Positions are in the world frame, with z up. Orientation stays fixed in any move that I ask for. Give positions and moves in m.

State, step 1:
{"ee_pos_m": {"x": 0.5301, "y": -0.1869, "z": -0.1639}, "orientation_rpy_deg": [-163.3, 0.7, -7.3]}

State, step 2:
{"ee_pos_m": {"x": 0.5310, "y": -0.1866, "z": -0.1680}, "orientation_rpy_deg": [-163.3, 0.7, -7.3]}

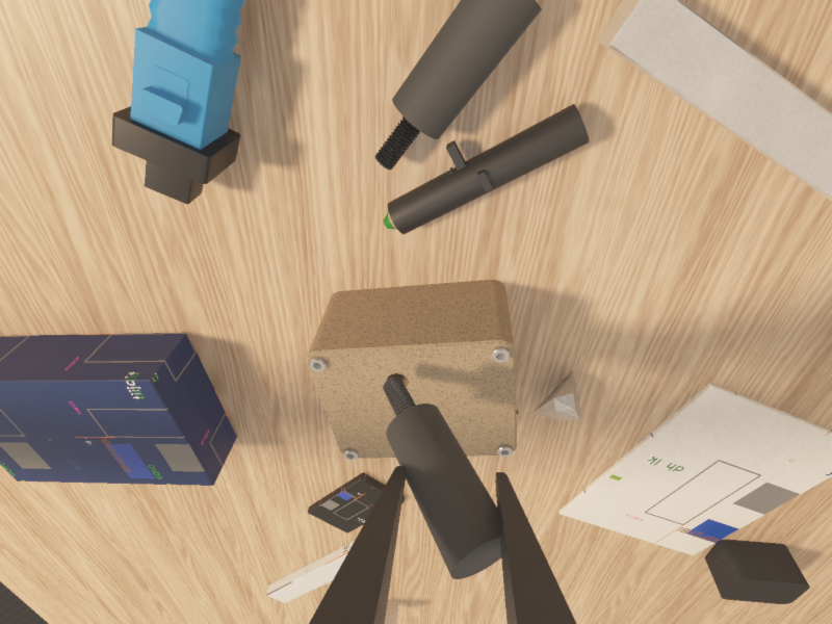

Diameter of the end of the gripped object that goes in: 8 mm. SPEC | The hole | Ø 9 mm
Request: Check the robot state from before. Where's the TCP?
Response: {"x": 0.5310, "y": -0.1866, "z": -0.1680}

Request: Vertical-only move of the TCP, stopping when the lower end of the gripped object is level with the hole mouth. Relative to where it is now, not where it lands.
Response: {"x": 0.0000, "y": 0.0000, "z": -0.0099}

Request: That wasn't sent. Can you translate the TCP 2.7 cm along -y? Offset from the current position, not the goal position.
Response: {"x": 0.0000, "y": -0.0270, "z": 0.0000}
